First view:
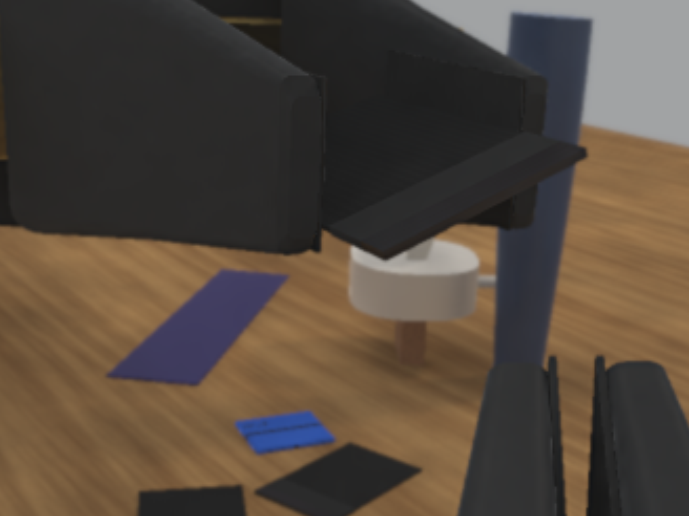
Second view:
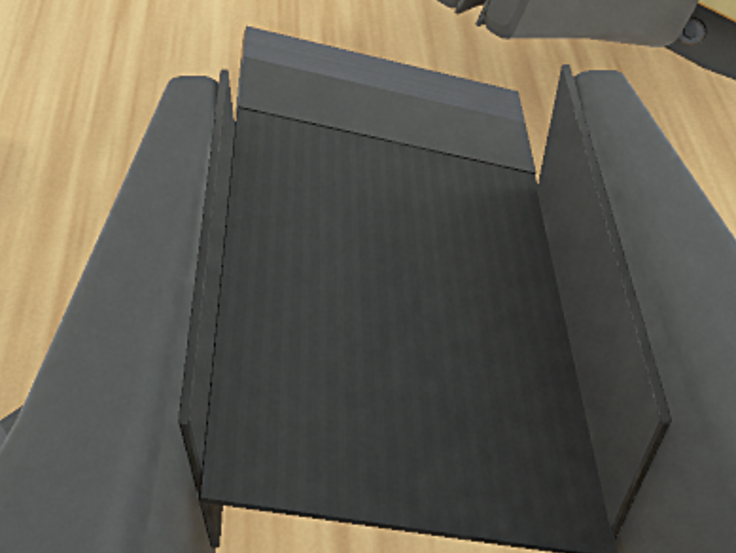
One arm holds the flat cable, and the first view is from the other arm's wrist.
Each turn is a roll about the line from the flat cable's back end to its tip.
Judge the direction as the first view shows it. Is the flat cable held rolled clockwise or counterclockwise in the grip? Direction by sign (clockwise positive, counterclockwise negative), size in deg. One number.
-19
